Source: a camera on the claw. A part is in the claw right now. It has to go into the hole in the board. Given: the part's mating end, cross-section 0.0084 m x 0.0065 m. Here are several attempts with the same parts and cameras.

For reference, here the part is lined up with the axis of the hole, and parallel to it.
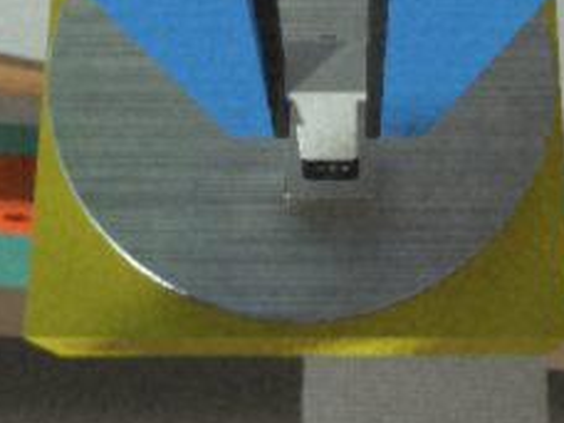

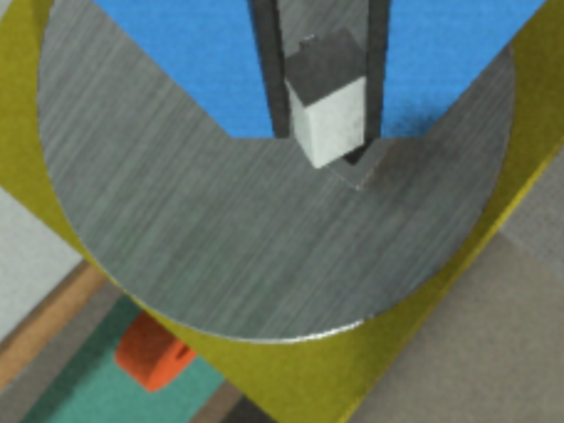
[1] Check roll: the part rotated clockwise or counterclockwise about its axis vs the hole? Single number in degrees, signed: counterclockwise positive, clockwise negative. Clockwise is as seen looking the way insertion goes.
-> -20

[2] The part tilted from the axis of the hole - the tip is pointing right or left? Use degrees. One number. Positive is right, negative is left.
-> -13

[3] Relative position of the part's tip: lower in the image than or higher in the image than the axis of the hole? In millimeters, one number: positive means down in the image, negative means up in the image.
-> 2.1

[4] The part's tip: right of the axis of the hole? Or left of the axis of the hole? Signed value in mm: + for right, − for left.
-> -1.0

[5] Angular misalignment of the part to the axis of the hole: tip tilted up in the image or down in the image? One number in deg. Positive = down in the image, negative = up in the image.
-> 17

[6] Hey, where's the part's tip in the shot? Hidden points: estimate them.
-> (329, 138)

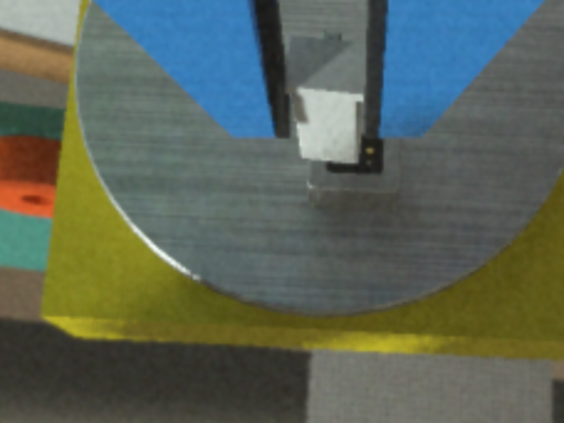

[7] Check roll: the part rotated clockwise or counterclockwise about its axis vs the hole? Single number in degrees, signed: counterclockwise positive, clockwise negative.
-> -4

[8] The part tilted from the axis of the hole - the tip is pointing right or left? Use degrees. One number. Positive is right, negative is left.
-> 0

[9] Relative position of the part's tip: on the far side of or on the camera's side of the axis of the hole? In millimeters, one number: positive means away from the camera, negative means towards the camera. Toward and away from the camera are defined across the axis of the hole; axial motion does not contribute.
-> -1.3

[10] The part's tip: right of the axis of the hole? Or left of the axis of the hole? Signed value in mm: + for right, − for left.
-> -3.5

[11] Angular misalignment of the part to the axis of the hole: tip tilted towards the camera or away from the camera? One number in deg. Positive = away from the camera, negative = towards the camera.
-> -2

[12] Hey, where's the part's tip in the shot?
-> (332, 141)

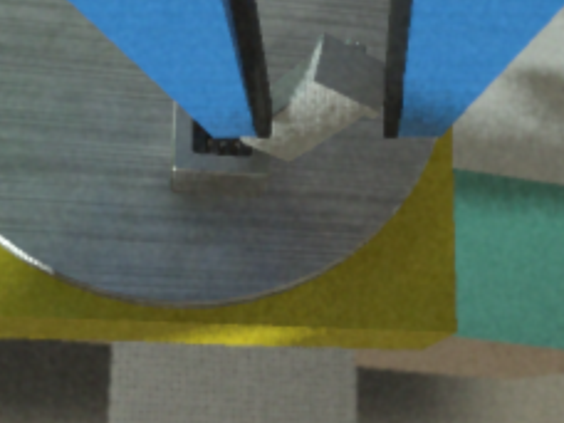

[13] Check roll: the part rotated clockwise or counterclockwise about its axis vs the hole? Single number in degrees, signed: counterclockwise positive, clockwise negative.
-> -12

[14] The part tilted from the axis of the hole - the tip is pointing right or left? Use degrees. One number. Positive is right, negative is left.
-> -19

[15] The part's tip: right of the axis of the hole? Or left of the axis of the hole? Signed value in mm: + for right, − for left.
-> 6.5

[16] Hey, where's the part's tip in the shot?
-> (269, 132)

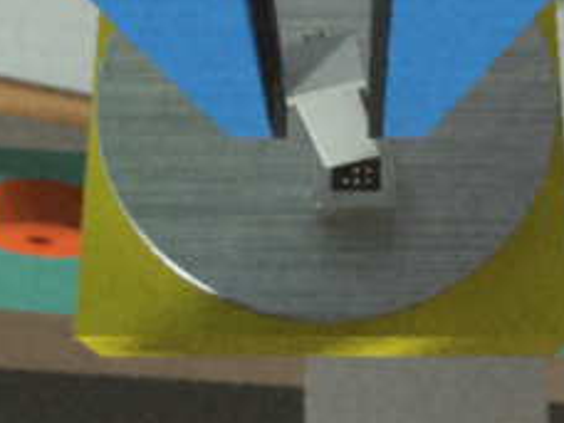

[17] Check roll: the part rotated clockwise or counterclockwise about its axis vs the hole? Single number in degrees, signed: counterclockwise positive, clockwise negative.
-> 11

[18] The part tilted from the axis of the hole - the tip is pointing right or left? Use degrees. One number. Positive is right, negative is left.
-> 9

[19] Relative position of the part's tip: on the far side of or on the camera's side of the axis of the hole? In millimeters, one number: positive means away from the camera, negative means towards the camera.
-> -4.6

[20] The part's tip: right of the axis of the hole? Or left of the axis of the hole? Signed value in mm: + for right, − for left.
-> -1.0

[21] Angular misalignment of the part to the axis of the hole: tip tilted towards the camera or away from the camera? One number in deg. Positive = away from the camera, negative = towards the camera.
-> -1

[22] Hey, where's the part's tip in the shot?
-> (349, 142)

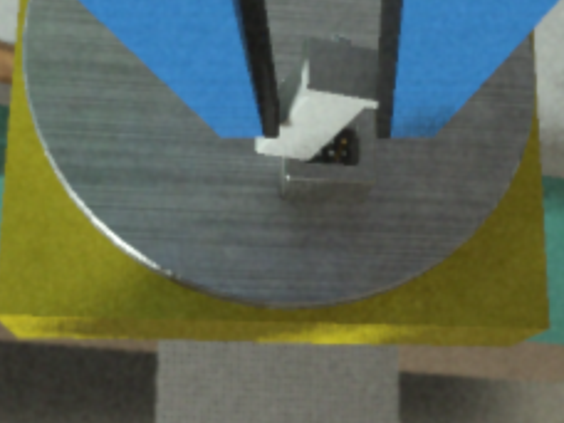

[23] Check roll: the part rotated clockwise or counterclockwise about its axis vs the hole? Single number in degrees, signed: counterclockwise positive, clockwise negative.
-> 0

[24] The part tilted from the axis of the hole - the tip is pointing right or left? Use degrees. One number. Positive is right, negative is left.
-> -13

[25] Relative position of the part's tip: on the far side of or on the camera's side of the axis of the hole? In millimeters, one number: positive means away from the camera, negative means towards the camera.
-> -4.4

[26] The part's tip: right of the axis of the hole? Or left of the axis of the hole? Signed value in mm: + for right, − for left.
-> -7.2

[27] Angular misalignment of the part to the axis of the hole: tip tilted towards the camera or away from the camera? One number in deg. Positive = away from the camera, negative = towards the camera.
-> -4

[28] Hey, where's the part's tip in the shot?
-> (283, 136)

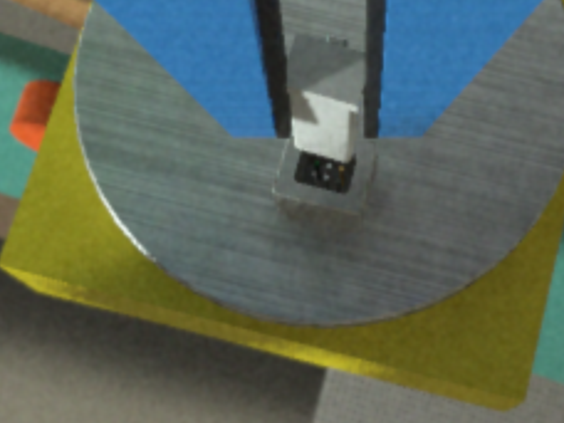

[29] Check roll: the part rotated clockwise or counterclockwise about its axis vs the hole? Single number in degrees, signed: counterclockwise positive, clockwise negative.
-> -2

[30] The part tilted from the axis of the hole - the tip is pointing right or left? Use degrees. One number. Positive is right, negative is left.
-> -1

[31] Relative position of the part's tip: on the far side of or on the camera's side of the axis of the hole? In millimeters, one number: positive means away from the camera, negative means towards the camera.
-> 1.7

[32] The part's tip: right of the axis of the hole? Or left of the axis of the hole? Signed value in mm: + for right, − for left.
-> 0.6

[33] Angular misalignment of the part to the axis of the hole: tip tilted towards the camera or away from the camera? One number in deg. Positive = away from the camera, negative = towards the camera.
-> 2

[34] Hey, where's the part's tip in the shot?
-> (327, 135)

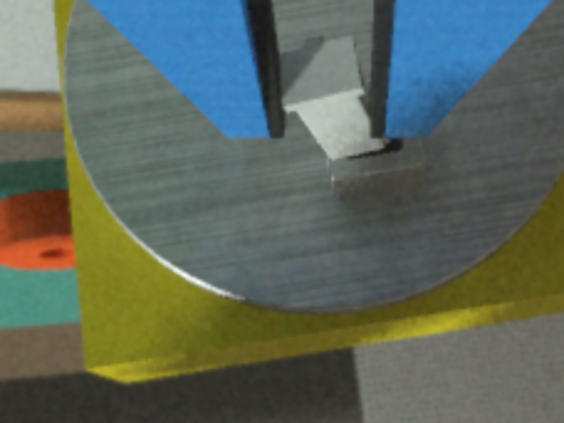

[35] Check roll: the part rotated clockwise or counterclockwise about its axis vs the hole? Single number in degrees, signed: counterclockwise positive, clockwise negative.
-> 1

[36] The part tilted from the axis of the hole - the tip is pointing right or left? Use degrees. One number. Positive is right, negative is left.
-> 7

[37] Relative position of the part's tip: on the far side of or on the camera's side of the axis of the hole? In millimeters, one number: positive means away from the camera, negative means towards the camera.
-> 0.0

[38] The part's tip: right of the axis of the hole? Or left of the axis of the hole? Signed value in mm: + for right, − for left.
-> -2.4

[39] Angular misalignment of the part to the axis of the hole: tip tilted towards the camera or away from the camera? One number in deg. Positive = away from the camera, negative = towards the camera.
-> 1

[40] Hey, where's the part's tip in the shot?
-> (354, 134)
